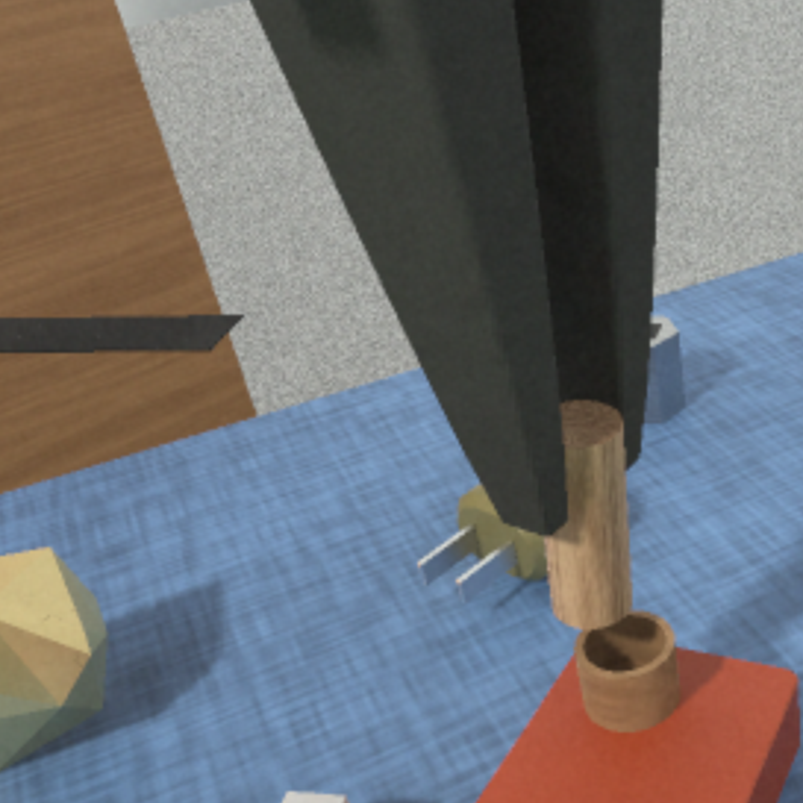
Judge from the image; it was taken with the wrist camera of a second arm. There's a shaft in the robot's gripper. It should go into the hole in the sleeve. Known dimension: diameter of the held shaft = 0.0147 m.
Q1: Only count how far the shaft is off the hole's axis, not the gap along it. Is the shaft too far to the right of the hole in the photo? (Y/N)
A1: N
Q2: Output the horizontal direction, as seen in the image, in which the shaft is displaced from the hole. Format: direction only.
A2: left
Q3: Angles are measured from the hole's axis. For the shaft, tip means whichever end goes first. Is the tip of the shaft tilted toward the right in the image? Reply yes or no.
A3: no
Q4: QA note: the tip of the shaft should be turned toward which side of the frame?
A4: Right
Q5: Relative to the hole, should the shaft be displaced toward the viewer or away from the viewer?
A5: Toward the viewer
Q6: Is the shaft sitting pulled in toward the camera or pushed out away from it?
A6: Pushed out away from the camera, 4 mm.
